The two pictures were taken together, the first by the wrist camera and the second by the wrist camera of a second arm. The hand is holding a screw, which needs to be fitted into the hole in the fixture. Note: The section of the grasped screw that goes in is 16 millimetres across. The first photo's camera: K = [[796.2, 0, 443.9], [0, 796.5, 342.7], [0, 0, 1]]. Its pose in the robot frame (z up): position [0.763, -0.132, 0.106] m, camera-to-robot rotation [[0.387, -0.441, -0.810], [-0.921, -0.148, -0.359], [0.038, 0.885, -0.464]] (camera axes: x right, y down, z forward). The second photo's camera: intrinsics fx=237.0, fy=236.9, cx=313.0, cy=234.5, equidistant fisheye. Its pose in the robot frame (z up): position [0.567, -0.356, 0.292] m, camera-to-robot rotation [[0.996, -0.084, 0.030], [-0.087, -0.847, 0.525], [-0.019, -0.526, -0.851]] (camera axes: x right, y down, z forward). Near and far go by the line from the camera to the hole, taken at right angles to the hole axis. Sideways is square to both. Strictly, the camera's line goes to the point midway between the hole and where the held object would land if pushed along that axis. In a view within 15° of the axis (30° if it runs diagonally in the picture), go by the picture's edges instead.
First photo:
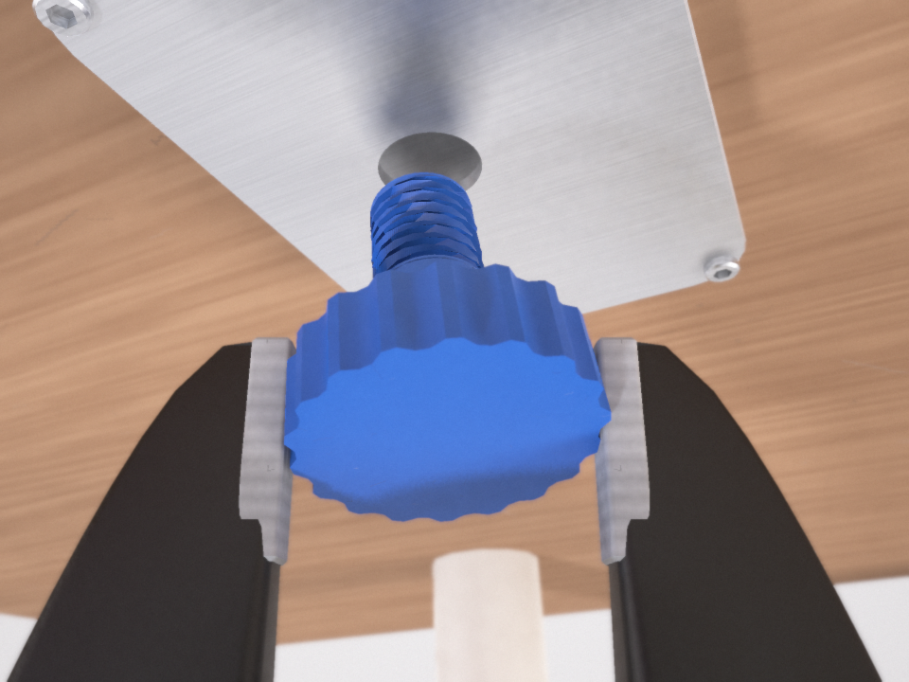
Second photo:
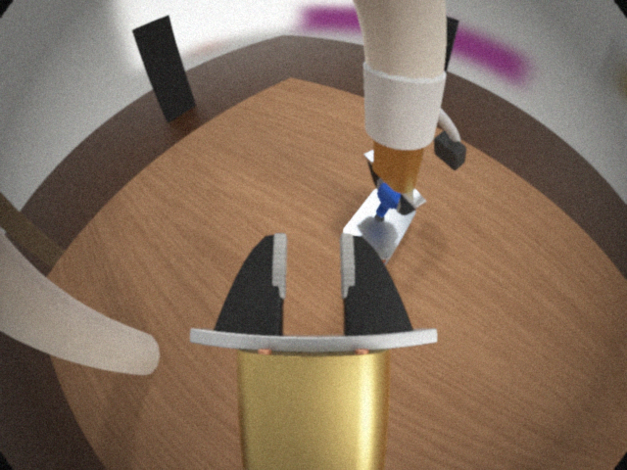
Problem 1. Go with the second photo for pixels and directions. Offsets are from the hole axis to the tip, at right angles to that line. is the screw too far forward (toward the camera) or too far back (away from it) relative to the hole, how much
too far back, 1.0 mm

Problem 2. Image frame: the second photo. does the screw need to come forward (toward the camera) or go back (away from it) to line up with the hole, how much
forward, 1.0 mm

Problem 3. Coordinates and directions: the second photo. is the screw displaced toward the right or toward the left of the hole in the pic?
toward the left

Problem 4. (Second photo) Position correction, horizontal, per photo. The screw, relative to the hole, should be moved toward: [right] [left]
Right

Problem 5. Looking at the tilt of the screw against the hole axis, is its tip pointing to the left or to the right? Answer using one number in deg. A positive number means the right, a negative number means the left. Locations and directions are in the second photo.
-10.5

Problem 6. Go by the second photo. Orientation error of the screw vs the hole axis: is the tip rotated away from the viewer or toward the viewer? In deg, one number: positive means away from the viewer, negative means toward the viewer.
-7.7

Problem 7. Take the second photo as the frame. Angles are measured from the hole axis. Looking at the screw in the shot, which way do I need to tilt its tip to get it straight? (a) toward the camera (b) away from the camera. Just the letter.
b
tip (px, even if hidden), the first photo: (420, 211)
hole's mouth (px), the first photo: (430, 168)
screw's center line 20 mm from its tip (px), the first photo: (432, 307)
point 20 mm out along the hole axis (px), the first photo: (434, 276)
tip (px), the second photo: (380, 213)
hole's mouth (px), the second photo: (379, 217)
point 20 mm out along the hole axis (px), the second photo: (382, 208)
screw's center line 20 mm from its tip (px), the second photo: (386, 203)
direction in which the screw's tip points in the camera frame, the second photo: [-0.20, 0.55, 0.81]
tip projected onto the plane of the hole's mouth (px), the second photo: (378, 216)
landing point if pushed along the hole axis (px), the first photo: (419, 169)
